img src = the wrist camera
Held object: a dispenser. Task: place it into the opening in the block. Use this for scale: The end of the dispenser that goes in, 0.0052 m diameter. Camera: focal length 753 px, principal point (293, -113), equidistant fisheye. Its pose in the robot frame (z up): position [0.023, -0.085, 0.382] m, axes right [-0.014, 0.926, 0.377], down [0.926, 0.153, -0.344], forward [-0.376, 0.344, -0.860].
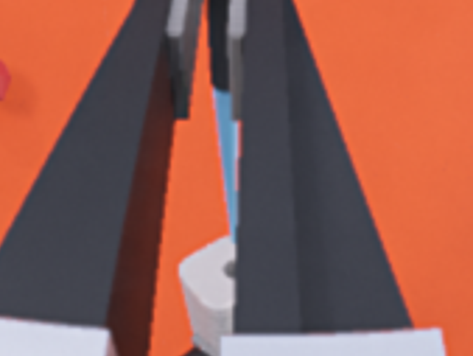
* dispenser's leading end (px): (233, 241)
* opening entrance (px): (235, 269)
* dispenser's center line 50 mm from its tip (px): (225, 84)
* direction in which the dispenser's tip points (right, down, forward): [-0.02, 0.90, 0.43]
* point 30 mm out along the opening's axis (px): (224, 184)
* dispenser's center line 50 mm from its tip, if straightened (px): (214, 83)
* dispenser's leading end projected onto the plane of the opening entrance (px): (233, 243)
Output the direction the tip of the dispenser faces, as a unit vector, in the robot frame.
[0.67, 0.27, -0.69]
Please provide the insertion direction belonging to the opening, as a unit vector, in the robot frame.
[0.67, 0.31, -0.67]
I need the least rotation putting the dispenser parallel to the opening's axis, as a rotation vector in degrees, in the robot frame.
[2, -1, 1]
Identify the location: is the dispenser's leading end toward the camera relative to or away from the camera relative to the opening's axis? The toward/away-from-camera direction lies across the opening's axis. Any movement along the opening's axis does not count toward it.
away
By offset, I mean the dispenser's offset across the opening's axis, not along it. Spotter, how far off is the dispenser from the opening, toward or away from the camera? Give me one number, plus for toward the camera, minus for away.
-7.9 mm
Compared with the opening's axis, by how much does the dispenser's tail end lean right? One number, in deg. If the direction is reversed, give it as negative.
2
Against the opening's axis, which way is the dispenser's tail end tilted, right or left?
right
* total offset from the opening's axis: 7.9 mm
